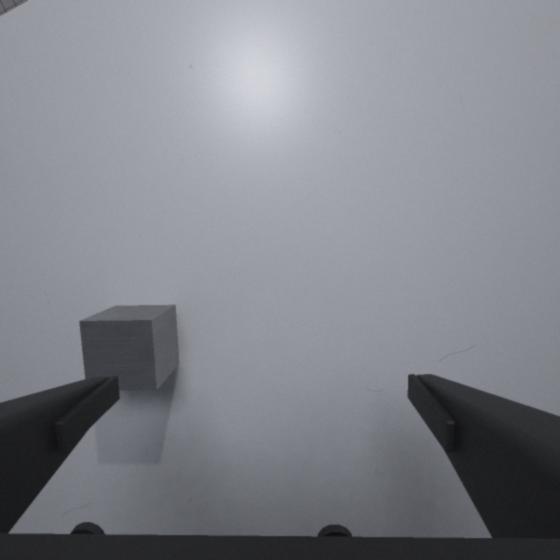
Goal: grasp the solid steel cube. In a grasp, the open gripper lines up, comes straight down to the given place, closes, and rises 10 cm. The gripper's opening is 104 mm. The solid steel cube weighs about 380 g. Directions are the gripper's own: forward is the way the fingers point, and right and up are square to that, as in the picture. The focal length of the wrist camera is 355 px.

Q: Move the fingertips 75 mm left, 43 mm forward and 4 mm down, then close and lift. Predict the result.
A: The fingers miss it, and close on air.

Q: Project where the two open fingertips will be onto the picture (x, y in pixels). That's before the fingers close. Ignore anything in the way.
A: [12, 357] and [220, 356]

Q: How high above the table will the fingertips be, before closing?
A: 41 mm

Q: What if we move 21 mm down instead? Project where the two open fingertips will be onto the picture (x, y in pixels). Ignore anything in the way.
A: [124, 439] and [405, 439]

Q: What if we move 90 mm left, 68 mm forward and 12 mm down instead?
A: [22, 356] and [203, 355]

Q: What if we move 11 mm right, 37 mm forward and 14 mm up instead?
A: [178, 323] and [406, 320]

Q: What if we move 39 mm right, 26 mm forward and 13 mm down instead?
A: [237, 389] and [478, 388]
